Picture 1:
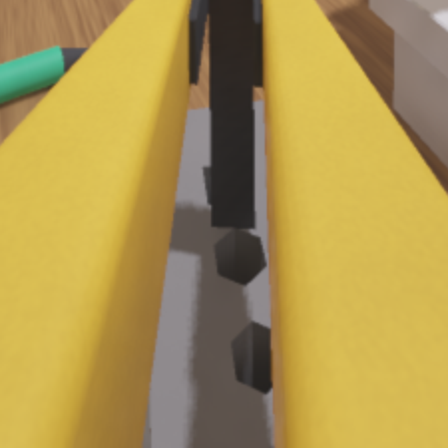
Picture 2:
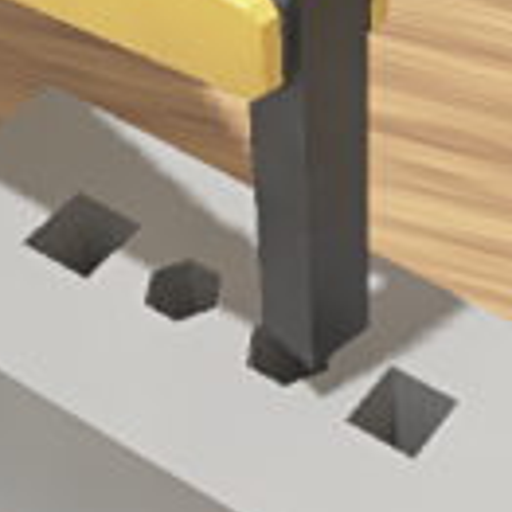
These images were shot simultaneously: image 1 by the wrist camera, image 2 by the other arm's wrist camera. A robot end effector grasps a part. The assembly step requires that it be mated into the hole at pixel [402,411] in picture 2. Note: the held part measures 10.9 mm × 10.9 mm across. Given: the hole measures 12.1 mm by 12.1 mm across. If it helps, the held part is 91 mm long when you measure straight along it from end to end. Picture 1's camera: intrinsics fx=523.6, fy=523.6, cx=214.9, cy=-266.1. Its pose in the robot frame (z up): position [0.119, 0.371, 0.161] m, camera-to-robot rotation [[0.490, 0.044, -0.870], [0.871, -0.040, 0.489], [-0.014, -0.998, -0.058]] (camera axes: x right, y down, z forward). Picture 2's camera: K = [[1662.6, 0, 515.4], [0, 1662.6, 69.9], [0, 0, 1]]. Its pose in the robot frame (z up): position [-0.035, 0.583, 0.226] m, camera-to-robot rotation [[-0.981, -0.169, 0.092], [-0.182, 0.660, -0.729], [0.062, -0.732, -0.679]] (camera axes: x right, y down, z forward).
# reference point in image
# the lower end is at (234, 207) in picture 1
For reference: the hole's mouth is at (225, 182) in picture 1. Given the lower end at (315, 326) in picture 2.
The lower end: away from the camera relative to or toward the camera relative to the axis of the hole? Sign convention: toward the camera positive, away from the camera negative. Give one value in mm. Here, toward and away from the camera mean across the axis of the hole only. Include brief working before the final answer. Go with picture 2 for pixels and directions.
Picture 2: lower end at (315, 326), hole at (402, 411)
Picture 1: lower end at (234, 207), hole at (225, 182)
Let g be the gap along the axis, d the offset away from picture 2's camera, and s the offset to the right in picture 2
s ≈ -12.5 mm
In picture 2 it looks 11.9 mm out along the axis: 0.58 g + 0.81 d + 0.04 s = 11.9
In picture 1 it looks -4.9 mm out along the axis: 0.72 g - 0.49 d + 0.49 s = -4.9
Solving: g = 8.1 mm, d = 9.5 mm
Answer: -9.5
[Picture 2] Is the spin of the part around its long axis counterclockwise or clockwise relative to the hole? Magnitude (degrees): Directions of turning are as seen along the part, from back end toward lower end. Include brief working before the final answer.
Across its lower end, its midline runs from (287, 347) to (343, 306)
Matched to the hole, that would run from (293, 351) to (337, 302)
So it's rolled about 13° clockwise
Answer: 13 deg clockwise
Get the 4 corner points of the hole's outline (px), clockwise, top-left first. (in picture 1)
(202, 166), (242, 160), (250, 198), (207, 205)
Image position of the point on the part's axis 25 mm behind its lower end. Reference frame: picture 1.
(232, 114)
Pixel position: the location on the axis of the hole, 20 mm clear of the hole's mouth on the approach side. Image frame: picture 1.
(224, 115)
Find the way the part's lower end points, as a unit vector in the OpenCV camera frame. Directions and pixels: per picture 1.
[0.01, 1.00, 0.06]
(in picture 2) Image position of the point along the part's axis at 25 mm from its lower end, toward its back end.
(312, 211)
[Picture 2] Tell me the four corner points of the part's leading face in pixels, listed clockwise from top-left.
(262, 325), (319, 285), (368, 327), (312, 369)
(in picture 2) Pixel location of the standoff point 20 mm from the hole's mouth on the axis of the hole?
(404, 325)
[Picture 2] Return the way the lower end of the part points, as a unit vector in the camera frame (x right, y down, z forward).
[-0.06, 0.73, 0.68]
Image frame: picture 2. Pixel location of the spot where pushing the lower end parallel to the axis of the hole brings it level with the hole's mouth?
(317, 360)
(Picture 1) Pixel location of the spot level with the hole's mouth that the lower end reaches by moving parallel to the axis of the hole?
(234, 237)
